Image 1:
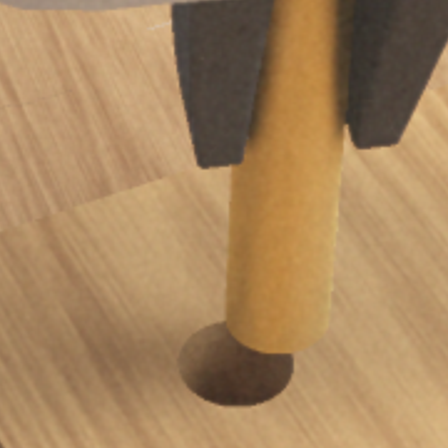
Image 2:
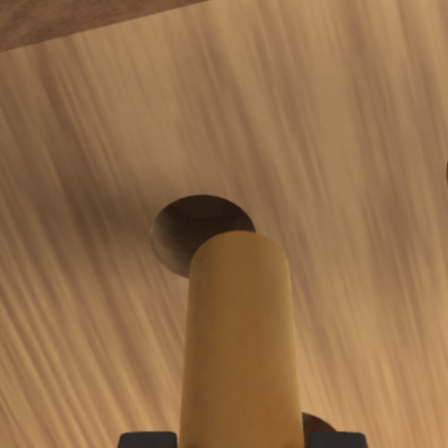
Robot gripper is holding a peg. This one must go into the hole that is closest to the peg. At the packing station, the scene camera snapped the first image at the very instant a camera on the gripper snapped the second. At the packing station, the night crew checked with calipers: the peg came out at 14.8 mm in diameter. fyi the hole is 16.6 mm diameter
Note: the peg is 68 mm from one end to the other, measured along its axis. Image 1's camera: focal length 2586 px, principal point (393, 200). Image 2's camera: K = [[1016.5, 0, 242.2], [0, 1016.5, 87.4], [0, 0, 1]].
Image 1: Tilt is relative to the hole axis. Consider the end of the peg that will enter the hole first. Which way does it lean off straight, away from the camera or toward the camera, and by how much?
Toward the camera, 2°
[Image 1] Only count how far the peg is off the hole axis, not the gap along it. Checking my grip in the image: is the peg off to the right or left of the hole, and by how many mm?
Right, 5.4 mm
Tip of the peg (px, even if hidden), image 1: (276, 326)
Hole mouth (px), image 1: (236, 363)
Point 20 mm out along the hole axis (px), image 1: (241, 267)
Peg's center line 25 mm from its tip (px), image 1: (284, 196)
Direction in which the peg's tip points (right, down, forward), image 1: [-0.07, 0.74, 0.67]
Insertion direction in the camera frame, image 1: [-0.08, 0.71, 0.70]
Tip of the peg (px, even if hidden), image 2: (239, 264)
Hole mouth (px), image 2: (203, 238)
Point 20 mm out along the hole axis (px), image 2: (198, 326)
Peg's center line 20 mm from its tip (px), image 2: (240, 354)
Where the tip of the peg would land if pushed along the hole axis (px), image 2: (239, 237)
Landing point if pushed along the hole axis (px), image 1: (274, 357)
